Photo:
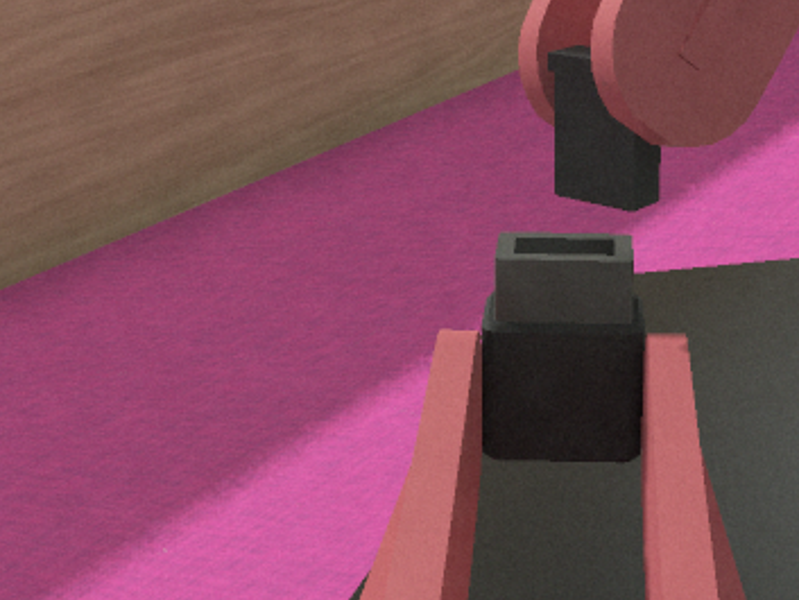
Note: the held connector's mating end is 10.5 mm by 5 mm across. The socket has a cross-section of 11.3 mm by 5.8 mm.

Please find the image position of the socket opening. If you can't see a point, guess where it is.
(565, 246)
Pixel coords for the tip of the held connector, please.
(606, 199)
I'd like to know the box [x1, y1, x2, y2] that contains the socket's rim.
[513, 237, 615, 255]
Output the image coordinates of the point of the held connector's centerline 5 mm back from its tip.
(607, 155)
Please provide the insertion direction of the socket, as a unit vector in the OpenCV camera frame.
[-0.02, 0.93, 0.36]
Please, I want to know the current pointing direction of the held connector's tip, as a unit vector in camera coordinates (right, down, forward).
[-0.01, 0.93, 0.36]
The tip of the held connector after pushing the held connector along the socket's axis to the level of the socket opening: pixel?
(605, 252)
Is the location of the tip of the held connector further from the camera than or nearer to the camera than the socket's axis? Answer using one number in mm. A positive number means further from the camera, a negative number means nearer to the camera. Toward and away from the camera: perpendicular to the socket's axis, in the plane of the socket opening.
-2
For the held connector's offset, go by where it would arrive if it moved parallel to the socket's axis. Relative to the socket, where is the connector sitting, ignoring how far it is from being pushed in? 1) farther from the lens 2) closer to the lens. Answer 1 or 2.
2
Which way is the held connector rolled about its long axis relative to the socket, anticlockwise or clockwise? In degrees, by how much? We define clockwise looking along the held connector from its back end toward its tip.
35.7° clockwise
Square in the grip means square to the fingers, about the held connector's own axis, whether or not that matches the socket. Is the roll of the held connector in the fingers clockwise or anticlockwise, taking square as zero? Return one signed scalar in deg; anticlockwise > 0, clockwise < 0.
+22.5
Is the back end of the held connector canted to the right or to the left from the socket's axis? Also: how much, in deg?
0.6° left
